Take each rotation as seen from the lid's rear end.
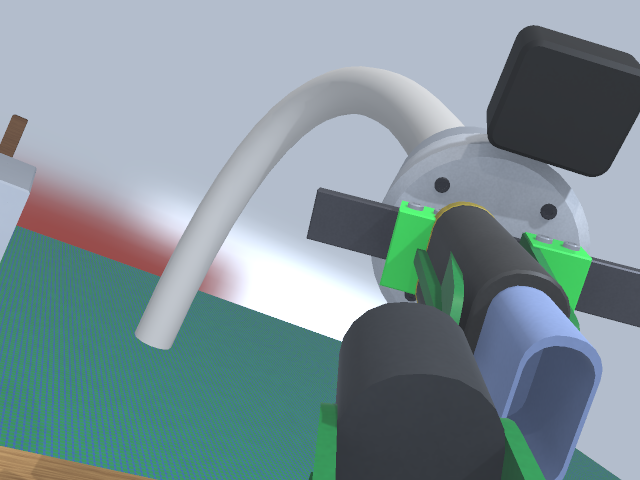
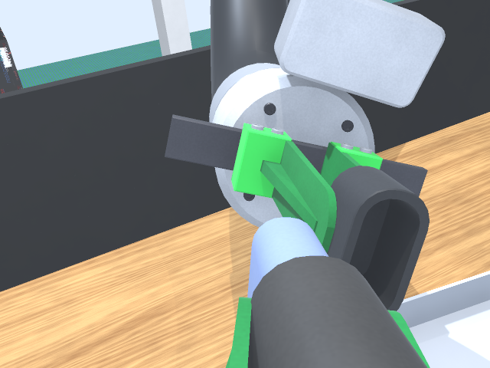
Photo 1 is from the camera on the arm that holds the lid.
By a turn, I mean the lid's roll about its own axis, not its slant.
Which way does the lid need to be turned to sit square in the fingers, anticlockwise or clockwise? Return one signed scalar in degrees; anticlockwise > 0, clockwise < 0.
-1
